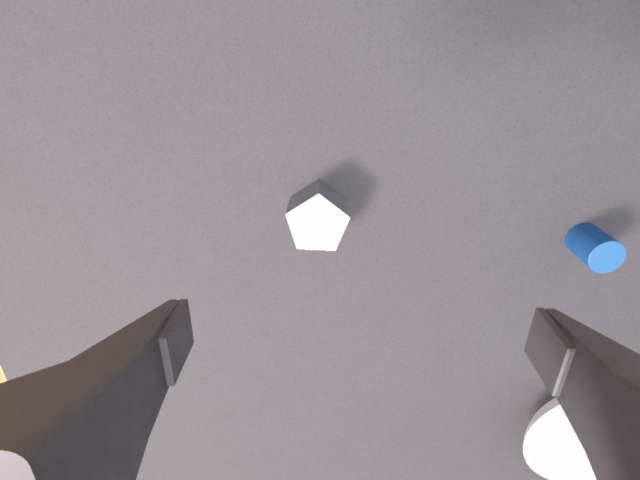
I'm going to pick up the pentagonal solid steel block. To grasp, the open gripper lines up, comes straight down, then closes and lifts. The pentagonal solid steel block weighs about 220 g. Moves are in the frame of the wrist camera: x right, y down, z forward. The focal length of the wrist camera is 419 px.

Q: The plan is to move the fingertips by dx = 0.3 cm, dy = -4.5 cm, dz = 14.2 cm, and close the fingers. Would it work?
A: Yes

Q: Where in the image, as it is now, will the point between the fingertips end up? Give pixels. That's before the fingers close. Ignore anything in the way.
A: [342, 205]

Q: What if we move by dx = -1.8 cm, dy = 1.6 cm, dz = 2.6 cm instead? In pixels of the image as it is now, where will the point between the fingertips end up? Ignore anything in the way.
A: [300, 356]

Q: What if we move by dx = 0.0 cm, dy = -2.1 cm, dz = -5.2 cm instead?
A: [390, 256]
